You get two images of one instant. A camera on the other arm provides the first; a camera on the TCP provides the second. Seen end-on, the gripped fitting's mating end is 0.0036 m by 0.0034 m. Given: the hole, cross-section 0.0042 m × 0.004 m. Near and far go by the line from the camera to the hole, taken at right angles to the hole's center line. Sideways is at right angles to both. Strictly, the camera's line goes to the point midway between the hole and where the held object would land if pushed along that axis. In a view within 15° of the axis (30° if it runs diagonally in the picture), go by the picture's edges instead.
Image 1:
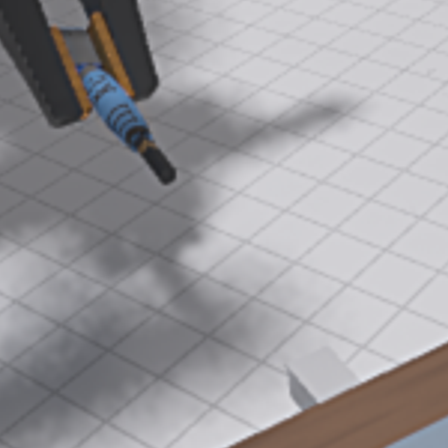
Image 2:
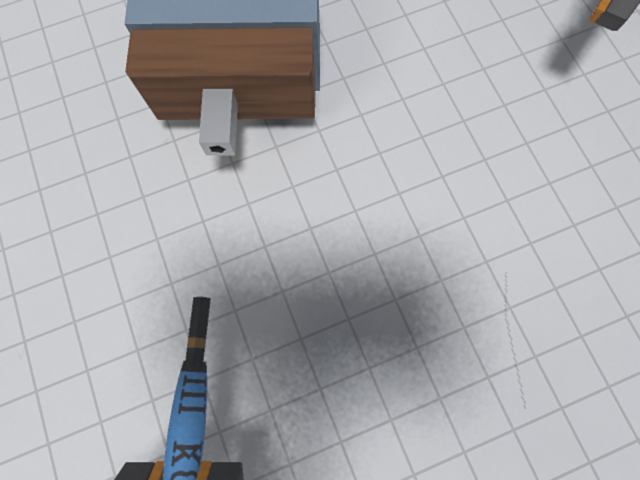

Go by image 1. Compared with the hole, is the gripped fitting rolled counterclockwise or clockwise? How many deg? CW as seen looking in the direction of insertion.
Can't tell exactly from this view: somewhere between 13.0° clockwise and 24.0° counterclockwise. A closer look or another angle would help.

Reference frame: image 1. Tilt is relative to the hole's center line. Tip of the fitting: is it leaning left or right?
Left.

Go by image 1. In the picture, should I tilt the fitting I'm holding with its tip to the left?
No

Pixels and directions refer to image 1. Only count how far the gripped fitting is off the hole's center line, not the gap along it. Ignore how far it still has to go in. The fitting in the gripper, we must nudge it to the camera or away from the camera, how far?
Away from the camera, 15.7 mm.

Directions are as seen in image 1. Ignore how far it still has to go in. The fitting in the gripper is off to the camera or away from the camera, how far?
To the camera, 15.7 mm.
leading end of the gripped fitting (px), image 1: [167, 176]
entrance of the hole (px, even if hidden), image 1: [309, 371]
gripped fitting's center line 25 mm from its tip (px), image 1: [118, 112]
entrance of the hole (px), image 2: [217, 149]
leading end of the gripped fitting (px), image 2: [202, 297]
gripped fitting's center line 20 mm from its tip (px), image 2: [190, 401]
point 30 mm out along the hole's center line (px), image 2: [210, 263]
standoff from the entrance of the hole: 41.0 mm
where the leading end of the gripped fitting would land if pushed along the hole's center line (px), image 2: [214, 117]
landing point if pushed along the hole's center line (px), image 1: [281, 301]

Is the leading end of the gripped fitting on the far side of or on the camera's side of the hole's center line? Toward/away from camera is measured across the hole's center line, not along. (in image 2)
camera's side

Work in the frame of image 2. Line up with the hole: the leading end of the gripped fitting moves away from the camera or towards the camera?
away
